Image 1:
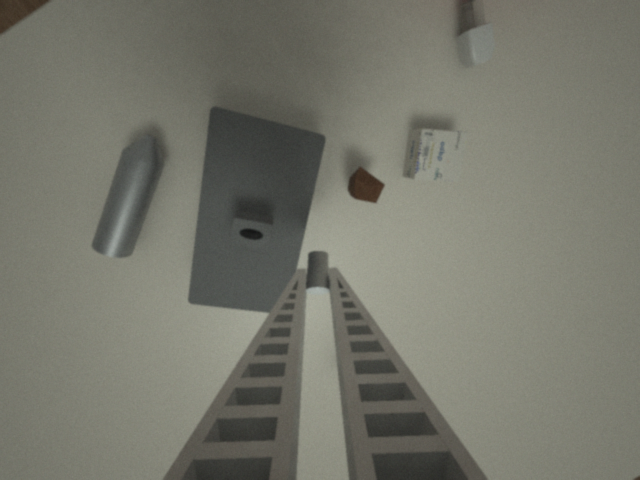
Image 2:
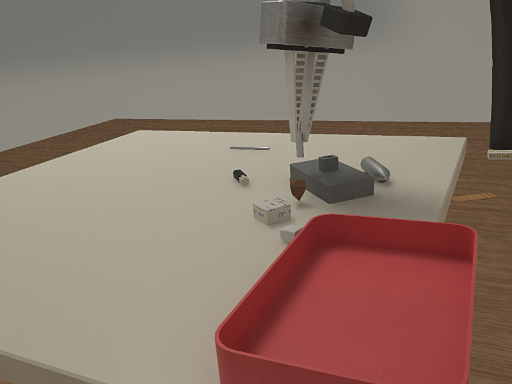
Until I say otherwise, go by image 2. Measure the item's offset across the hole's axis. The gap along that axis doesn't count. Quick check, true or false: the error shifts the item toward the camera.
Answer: True
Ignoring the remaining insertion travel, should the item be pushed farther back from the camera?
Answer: Yes.
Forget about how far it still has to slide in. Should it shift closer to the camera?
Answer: No
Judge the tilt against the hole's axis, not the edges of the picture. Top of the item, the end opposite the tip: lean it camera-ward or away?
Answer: Camera-ward
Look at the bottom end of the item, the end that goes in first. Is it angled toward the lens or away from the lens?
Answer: toward
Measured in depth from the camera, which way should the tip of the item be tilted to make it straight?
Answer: Away from the camera
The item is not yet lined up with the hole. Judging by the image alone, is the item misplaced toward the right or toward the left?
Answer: Toward the left
